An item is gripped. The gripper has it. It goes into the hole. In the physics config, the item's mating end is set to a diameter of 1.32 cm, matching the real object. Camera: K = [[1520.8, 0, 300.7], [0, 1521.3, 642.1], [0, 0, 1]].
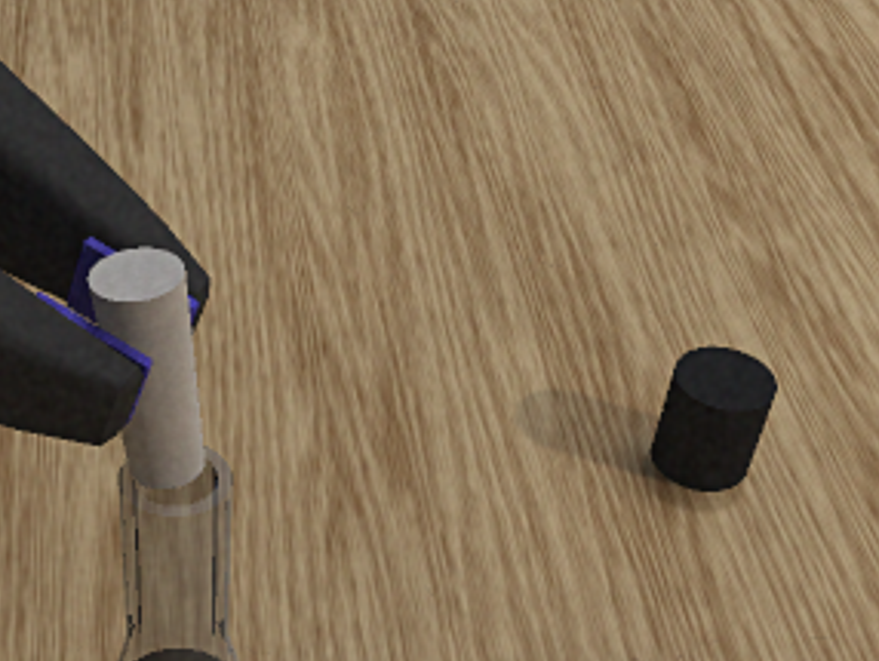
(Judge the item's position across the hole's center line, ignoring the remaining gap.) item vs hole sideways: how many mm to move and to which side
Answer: 1.3 mm, right

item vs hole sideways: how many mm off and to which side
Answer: 1.3 mm, left

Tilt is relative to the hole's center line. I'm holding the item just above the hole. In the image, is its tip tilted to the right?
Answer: Yes

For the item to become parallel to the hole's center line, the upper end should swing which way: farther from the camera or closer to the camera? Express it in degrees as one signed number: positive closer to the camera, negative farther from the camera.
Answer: 3

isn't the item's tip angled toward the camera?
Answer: yes
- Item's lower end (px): (166, 464)
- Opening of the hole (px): (175, 477)
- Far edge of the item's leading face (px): (166, 440)
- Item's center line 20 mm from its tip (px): (150, 360)
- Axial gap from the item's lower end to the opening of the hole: 1.1 mm
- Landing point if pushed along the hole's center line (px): (166, 469)
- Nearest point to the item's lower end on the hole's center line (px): (175, 472)
